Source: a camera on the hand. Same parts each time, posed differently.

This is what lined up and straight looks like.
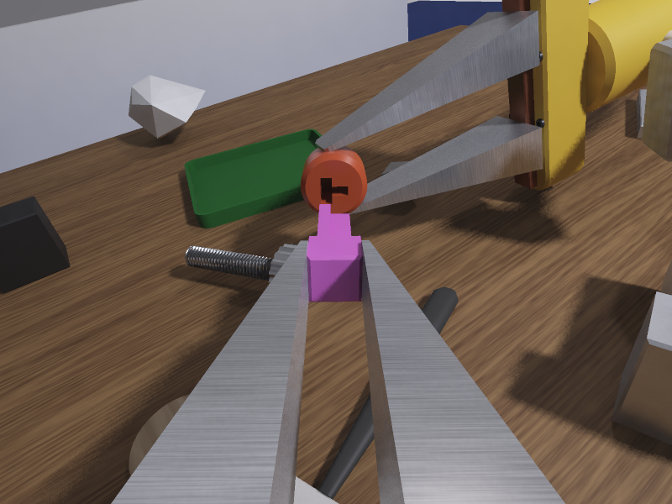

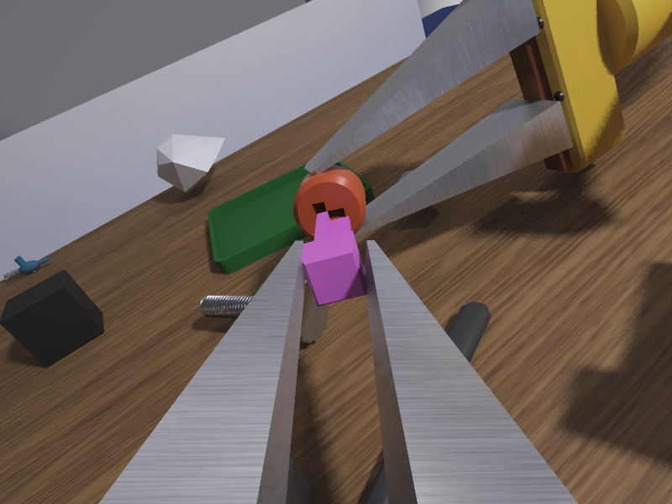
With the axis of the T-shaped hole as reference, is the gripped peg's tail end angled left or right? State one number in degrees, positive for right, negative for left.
3
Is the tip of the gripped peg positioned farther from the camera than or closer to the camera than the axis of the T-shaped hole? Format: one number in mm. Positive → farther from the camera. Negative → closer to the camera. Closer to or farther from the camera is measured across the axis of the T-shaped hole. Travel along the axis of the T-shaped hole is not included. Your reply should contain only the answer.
-0.9
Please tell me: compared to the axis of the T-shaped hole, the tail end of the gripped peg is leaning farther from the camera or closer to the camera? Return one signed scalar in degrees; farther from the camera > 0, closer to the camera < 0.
-1
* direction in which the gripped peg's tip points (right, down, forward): [0.00, -0.41, 0.91]

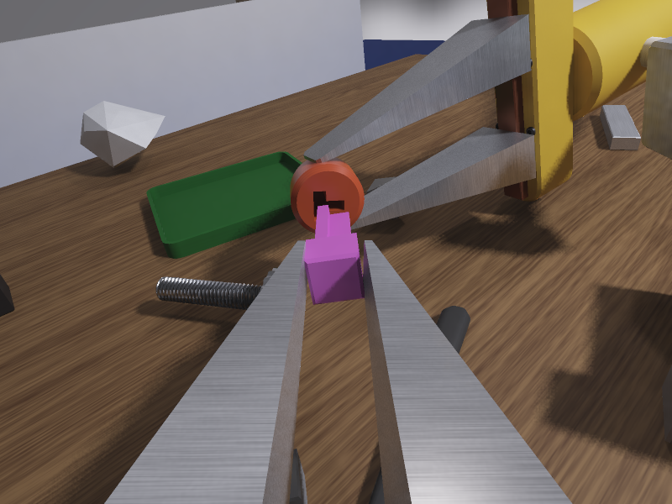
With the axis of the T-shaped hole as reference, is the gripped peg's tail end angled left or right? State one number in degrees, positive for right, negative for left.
-7
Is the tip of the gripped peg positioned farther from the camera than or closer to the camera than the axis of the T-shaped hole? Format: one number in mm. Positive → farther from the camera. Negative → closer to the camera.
2.2
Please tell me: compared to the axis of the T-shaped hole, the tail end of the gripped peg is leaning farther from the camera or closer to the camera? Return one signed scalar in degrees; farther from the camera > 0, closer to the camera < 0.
2
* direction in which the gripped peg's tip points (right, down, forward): [-0.01, -0.47, 0.88]

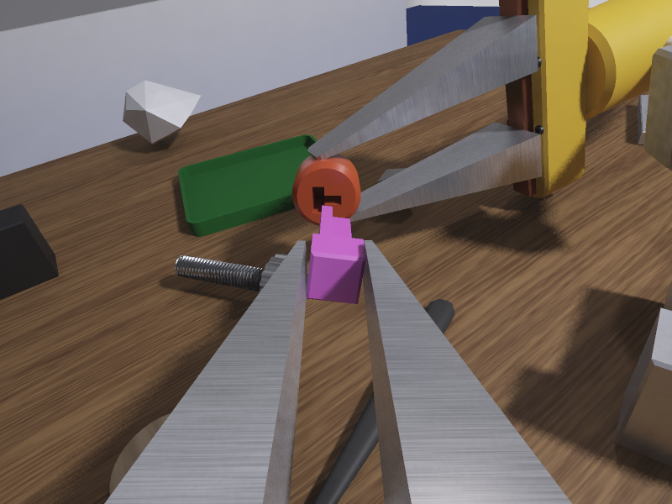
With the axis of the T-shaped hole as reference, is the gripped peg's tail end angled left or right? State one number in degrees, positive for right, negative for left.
0
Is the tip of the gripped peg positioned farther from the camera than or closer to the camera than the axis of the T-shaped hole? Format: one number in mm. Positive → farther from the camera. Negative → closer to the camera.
-0.1
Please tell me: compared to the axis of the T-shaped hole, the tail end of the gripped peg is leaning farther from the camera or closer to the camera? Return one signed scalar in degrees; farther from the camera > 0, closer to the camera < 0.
-2
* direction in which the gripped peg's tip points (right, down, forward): [0.00, -0.44, 0.90]

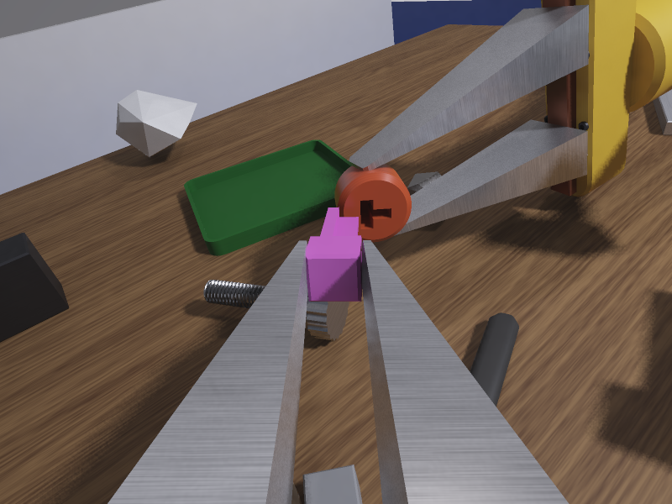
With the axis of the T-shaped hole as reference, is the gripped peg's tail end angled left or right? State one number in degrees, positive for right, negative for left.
-8
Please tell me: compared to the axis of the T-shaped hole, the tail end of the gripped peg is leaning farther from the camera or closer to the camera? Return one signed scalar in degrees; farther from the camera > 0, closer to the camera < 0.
-4
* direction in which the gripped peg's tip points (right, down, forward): [0.08, -0.44, 0.90]

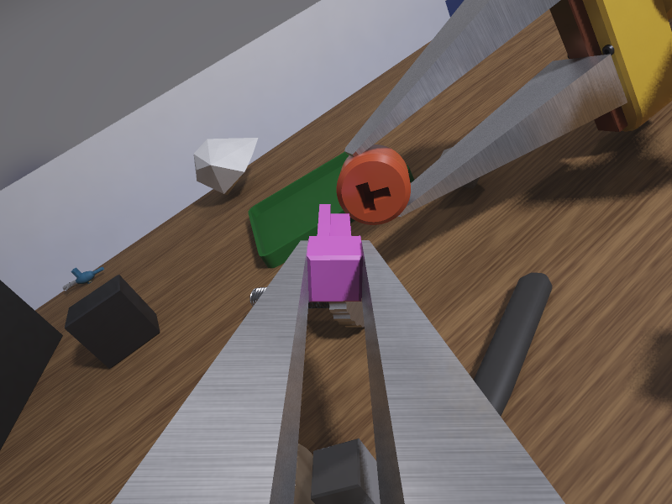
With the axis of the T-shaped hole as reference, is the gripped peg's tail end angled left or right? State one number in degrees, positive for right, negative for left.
6
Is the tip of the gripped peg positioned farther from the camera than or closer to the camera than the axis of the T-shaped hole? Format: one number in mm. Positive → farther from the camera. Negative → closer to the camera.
7.7
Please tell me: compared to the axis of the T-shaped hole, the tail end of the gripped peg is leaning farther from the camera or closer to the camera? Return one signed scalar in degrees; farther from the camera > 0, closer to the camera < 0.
1
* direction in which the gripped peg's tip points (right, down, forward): [-0.01, -0.47, 0.88]

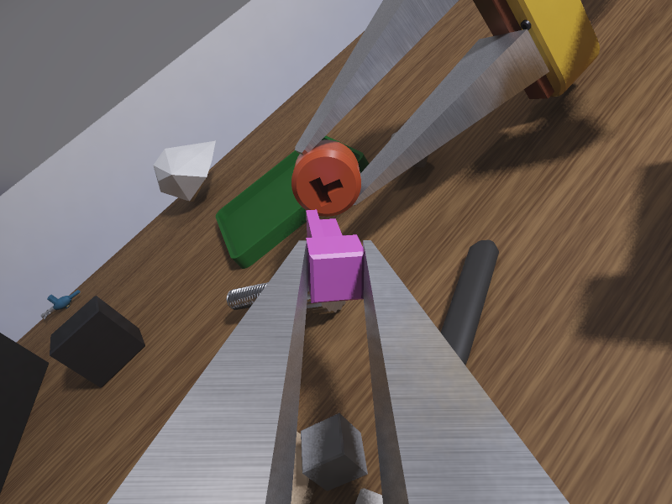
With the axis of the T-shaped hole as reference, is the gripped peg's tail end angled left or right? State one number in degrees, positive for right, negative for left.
7
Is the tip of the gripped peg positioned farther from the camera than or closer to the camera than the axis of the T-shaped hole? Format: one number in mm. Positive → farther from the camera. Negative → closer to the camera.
6.2
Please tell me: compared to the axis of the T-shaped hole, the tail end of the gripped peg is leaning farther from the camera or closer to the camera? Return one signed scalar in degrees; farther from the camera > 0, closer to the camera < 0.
-4
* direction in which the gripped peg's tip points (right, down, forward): [-0.14, -0.41, 0.90]

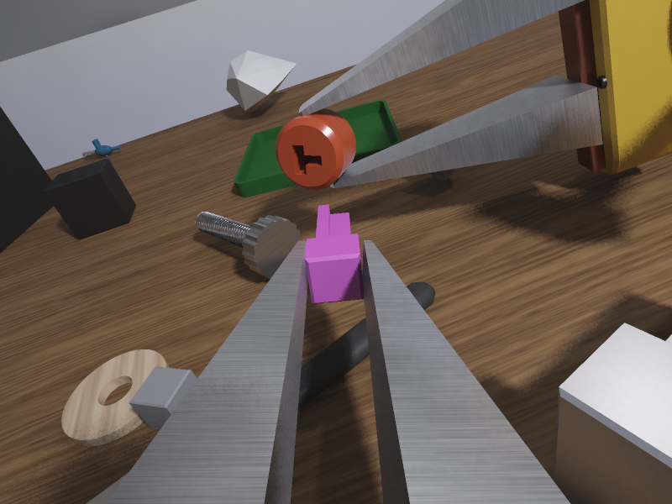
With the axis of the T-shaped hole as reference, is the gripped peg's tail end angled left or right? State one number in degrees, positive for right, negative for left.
20
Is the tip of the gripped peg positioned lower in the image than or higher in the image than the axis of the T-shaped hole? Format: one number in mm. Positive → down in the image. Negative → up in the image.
16.5
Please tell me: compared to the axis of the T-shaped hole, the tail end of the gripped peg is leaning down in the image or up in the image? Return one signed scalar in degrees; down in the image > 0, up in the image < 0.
-3
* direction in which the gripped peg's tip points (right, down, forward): [-0.01, -0.47, 0.88]
